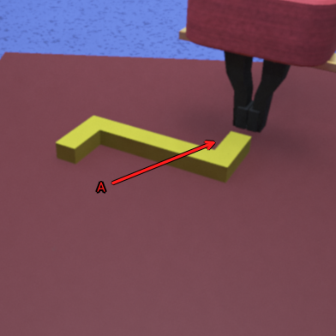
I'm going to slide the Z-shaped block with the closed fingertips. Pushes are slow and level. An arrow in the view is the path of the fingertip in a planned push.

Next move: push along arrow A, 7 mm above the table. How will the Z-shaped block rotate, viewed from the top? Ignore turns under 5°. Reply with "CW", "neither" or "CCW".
CCW
